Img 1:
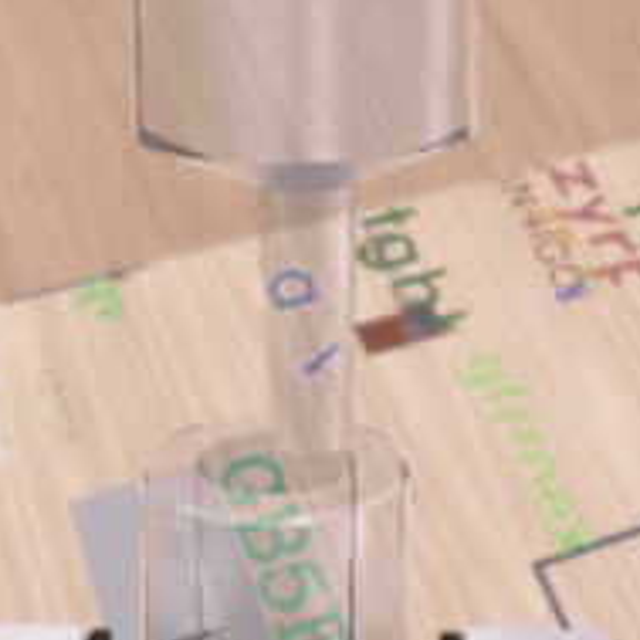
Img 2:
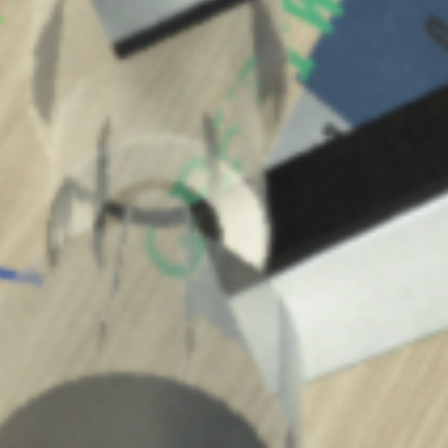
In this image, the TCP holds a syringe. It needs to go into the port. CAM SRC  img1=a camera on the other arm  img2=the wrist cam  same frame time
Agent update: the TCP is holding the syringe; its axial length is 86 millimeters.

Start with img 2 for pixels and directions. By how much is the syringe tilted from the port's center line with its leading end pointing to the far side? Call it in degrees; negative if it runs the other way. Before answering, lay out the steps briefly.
Leading end at (157, 221)
20 mm back along its center line: (141, 384)
If it were straight, that would be at (156, 372)
The difference has a component of 12.4 px to the far side
At about 14.83 px/mm, that's 12.4 / 14.83 = 0.8 mm
Its rear end leans asin(0.8 / 20) = 2° that way, so its leading end points to the near side
So: -2
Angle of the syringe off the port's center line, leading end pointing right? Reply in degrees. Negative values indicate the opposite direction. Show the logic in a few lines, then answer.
Leading end at (157, 221)
20 mm back along its center line: (141, 384)
If it were straight, that would be at (156, 372)
The difference has a component of 15.1 px left
At about 16.37 px/mm, that's 15.1 / 16.37 = 0.9 mm
Its rear end leans asin(0.9 / 20) = 3° that way, so its leading end points right
So: 3
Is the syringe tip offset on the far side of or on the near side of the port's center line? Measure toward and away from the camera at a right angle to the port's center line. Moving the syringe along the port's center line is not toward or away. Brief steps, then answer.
Img 2: leading end at (157, 221), port at (157, 240)
Img 1: leading end at (311, 440), port at (276, 461)
Let g be the gap along the axis, d the offset away from img 2's camera, and s the offset to the right in img 2
s ≈ 0.0 mm
In img 2 it looks -1.3 mm out along the axis: 0.45 g + 0.89 d = -1.3
In img 1 it looks 1.2 mm out along the axis: 0.92 g + 0.18 d - 0.35 s = 1.2
Solving: g = 1.8 mm, d = -2.4 mm
So: Near side
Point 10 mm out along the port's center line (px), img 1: (275, 296)
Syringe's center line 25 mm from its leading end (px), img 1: (303, 14)
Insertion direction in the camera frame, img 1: [0.00, 1.00, 0.09]
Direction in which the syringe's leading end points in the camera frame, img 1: [0.02, 1.00, 0.03]
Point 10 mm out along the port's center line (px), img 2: (157, 311)
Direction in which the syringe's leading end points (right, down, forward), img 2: [0.04, -0.26, 0.96]
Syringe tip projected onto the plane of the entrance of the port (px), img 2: (157, 210)
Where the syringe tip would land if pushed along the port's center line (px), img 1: (311, 467)
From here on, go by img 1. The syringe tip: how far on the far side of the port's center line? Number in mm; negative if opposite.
-1.0
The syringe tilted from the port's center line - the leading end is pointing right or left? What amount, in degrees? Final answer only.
Right, 1°
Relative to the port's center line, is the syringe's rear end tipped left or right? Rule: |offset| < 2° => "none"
none
